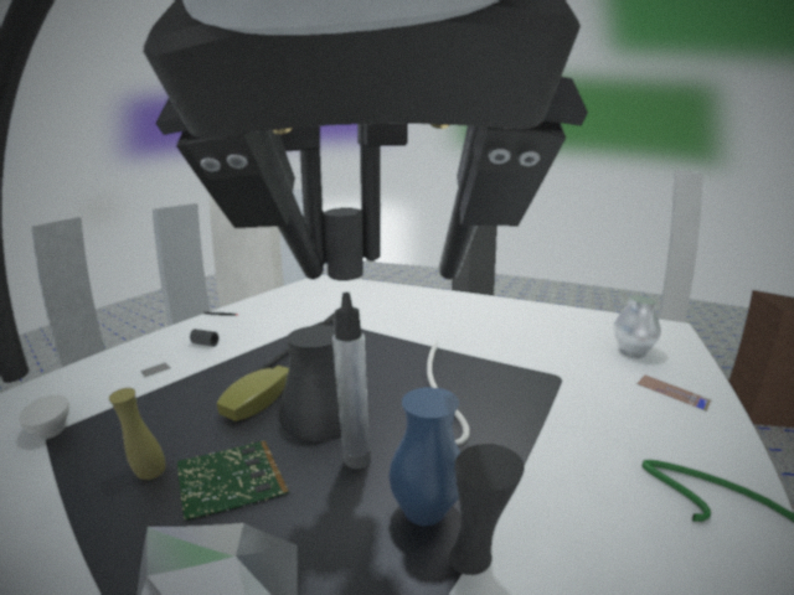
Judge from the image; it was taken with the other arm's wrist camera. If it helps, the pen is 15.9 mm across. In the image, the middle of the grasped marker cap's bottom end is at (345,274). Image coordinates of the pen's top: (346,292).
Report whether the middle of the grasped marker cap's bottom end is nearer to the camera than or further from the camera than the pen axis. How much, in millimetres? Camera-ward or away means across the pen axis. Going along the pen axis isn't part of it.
Unclear from this view: somewhere between 7.0 mm nearer and 4.0 mm further. I'd look again from closer, or from another side.

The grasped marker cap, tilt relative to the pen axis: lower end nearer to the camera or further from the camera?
further

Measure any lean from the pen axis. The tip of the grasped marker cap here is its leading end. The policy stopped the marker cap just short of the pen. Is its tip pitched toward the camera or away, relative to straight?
Its tip is pitched away from the camera.

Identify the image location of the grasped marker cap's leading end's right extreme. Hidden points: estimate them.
(363,273)

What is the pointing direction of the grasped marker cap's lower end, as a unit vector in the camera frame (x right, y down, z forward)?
[-0.01, 0.89, 0.45]

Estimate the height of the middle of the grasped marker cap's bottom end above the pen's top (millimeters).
10.5 mm

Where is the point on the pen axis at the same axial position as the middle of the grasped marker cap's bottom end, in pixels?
(345,274)

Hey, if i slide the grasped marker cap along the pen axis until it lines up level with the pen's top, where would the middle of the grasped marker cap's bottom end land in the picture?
(346,292)
